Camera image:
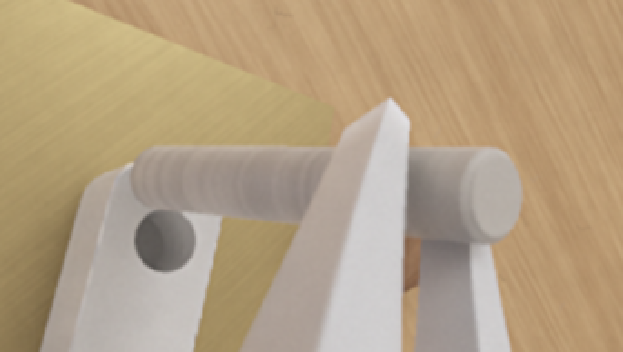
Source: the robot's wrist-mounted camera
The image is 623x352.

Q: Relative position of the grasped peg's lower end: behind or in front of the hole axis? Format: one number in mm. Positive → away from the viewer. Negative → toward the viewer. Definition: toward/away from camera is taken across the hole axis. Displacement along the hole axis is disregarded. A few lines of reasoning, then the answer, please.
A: Tip at [156, 177], hole at [166, 240]
Gap along the axis ≈ 5.8 mm
Pushed straight in, it lands at [146, 180]
Its miss has a component of 5.5 px toward the viewer
Scale that way ≈ 4.34 px/mm
Offset = 5.5 / 4.34 = 1.3 mm
=> -1.3
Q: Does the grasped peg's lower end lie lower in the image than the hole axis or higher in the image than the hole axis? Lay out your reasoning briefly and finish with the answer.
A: Tip at [156, 177], hole at [166, 240]
Gap along the axis ≈ 5.8 mm
Pushed straight in, it lands at [146, 180]
Its miss has a component of 62.9 px toward the top of the picture
Scale that way ≈ 4.51 px/mm
Offset = 62.9 / 4.51 = 13.9 mm
=> Higher
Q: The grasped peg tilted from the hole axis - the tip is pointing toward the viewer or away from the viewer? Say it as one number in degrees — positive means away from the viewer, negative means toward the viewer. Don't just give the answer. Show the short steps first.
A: If it were straight, the grasped peg would be seen about 23° from end-on
It's seen about 30° from end-on
Its rear end leans 30 - 23 = 7° away from the viewer, so its tip points toward the viewer
=> -7
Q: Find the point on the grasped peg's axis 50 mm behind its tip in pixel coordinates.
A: [304, 185]
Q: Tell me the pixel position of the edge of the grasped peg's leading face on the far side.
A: [178, 172]
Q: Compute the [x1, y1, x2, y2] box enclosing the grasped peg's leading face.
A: [132, 151, 178, 203]
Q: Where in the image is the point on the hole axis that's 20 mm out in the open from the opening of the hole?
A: [204, 234]
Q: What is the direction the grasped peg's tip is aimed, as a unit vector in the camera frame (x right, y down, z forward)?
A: [-0.71, -0.02, 0.71]
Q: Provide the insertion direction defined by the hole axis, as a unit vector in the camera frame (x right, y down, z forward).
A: [-0.60, 0.13, 0.79]
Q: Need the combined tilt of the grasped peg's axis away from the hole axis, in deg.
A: 12°
